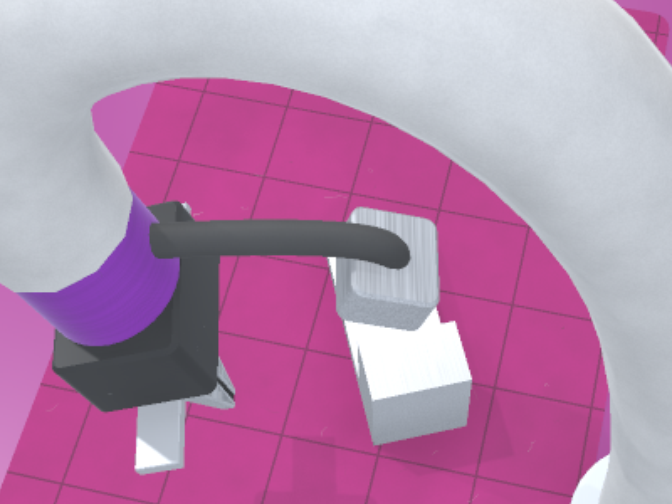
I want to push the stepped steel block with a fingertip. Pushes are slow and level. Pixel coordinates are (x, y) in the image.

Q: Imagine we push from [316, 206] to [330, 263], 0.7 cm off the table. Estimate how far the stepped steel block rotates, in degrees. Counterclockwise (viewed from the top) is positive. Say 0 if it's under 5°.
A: 0
